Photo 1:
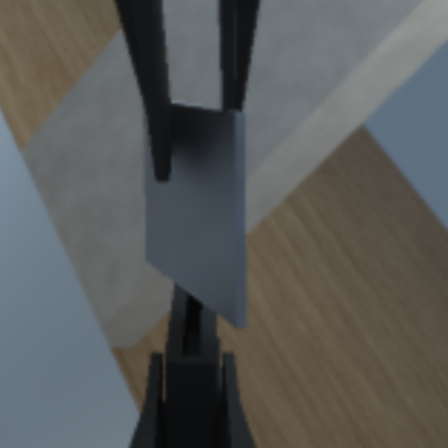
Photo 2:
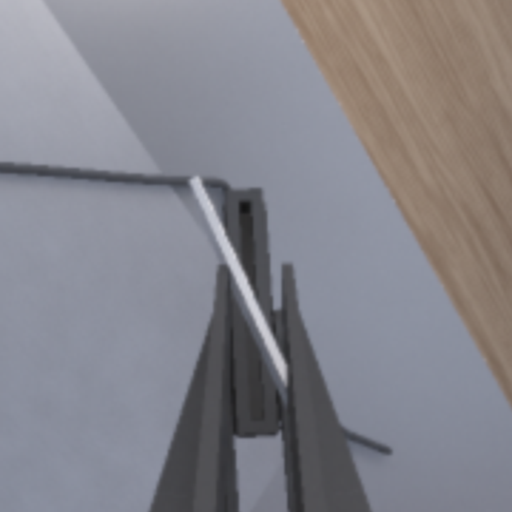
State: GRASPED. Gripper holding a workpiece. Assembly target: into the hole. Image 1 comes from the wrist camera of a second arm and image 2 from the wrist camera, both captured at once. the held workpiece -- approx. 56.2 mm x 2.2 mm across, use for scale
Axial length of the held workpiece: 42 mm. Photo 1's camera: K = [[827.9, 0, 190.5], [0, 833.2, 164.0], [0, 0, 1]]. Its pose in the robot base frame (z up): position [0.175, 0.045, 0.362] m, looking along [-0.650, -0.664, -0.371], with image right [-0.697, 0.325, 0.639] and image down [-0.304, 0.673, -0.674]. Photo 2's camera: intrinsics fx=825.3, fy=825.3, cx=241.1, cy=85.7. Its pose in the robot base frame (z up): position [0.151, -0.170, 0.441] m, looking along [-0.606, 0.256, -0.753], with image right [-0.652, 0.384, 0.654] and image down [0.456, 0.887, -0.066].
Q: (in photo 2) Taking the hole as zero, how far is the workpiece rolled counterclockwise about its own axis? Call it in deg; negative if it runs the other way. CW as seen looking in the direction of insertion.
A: 22
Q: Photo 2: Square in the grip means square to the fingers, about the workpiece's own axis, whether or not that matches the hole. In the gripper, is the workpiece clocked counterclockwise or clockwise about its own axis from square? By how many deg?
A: Counterclockwise, 25°
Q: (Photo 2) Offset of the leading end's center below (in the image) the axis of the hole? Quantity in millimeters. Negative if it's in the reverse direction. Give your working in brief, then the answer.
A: Leading end at (248, 314), hole at (250, 304)
Gap along the axis ≈ 4.9 mm
Pushed straight in, it lands at (248, 316)
Its miss has a component of 11.4 px down in the image
Scale that way ≈ 3.81 px/mm
Offset = 11.4 / 3.81 = 3.0 mm
Answer: 3.0
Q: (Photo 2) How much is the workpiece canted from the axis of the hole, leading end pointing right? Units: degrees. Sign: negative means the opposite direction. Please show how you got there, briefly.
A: Leading end at (248, 314)
30 mm back along its center line: (246, 298)
If it were straight, that would be at (248, 301)
The difference has a component of 1.9 px left
At about 4.34 px/mm, that's 1.9 / 4.34 = 0.4 mm
Its back end leans asin(0.4 / 30) = 1° that way, so its leading end points right
Answer: 1
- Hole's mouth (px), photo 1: (193, 307)
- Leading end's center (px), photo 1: (189, 290)
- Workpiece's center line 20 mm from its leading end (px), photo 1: (188, 202)
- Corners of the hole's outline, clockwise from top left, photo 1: (188, 271), (202, 271), (200, 355), (181, 355)
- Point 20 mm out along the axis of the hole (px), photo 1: (193, 221)
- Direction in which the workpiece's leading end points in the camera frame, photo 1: [0.01, 0.99, 0.14]
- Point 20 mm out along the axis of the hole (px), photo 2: (251, 295)
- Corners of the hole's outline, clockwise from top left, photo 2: (238, 200), (251, 199), (264, 419), (250, 419)
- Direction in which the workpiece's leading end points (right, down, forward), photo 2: [0.02, 0.38, 0.93]
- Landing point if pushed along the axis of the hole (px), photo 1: (189, 311)
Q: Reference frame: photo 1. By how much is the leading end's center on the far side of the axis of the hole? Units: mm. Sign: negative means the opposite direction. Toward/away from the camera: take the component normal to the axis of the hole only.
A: -2.9
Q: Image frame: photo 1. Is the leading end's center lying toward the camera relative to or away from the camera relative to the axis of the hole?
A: Toward
